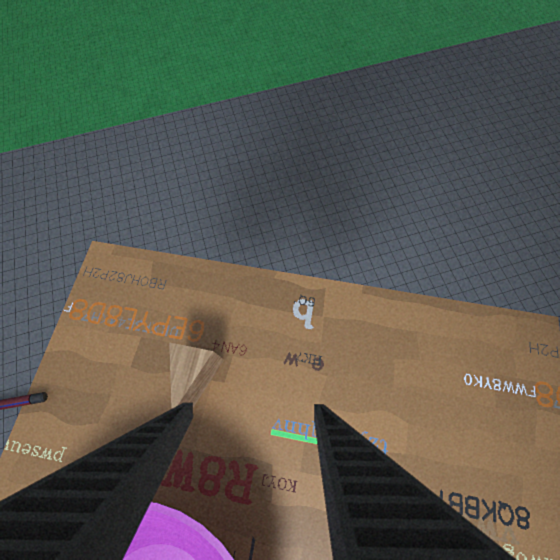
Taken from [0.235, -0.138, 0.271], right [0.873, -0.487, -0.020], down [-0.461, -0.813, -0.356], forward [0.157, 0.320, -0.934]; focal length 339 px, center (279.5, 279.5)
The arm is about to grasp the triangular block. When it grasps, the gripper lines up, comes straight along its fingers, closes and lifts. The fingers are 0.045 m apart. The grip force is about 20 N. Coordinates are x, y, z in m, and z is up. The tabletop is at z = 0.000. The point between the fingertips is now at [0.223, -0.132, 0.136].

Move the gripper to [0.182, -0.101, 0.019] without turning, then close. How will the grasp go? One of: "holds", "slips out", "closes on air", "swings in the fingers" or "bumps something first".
holds

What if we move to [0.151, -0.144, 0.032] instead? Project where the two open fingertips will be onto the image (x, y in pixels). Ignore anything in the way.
[136, 489] and [209, 491]

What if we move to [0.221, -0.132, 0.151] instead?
[174, 413] and [311, 415]

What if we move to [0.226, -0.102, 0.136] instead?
[168, 337] and [280, 337]

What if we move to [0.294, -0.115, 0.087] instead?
[319, 315] and [400, 315]
